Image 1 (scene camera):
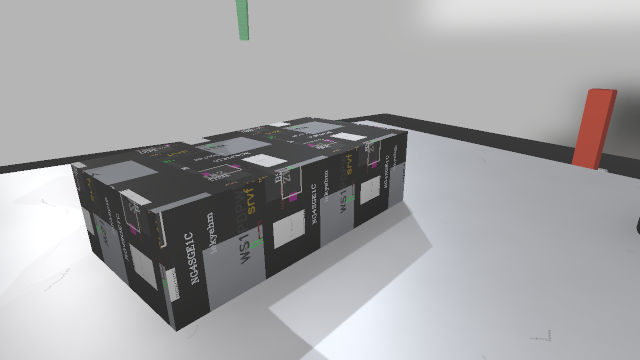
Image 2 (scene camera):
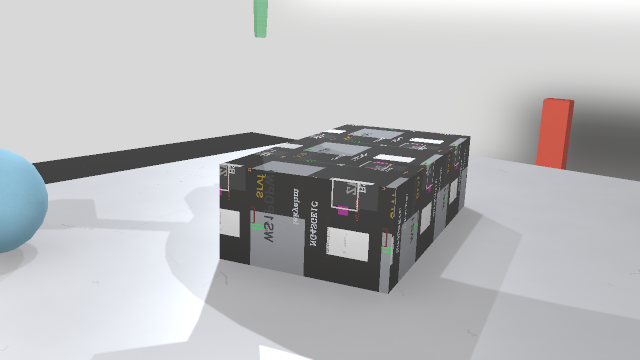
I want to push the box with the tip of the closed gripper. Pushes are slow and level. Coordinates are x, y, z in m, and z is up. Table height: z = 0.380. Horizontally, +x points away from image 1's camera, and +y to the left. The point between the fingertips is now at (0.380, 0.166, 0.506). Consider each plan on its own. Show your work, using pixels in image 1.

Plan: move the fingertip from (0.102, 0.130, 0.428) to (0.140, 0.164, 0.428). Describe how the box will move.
Center of mass: (266, 185)
Path: (213, 244) to (162, 205)
Looking along the push, its line passes 0.081 m left of the center of mass.
Pushing on the left turns it clockwise.
Answer: It slides, and turns clockwise by about 15° (seen from above).

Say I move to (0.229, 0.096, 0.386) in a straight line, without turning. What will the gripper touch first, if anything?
Path of the gripper's tip: (244, 40) to (312, 208)
Height above the table: 0.126 m to 0.006 m
After 0.118 m, a finger hits the box at (274, 123).
Answer: The box

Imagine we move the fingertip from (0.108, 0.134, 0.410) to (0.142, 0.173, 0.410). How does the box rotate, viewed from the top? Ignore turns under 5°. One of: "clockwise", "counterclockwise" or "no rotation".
Center of mass: (266, 185)
Path: (212, 277) to (153, 237)
Looking along the push, its line passes 0.087 m left of the center of mass.
Pushing on the left turns it clockwise.
Answer: clockwise

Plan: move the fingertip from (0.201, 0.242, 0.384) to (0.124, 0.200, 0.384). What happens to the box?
Center of mass: (266, 185)
Path: (93, 230) to (88, 304)
Looking along the push, its line passes 0.109 m right of the center of mass.
Pushing on the right turns it counterclockwise.
Answer: It slides, and turns counterclockwise by about 25° (seen from above).

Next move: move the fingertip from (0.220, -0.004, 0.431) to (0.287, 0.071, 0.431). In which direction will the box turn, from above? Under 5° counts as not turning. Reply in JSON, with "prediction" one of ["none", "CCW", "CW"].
Center of mass: (266, 185)
Path: (460, 151) to (342, 131)
Looking along the push, its line passes 0.089 m right of the center of mass.
Pushing on the right turns it counterclockwise.
Answer: {"prediction": "CCW"}
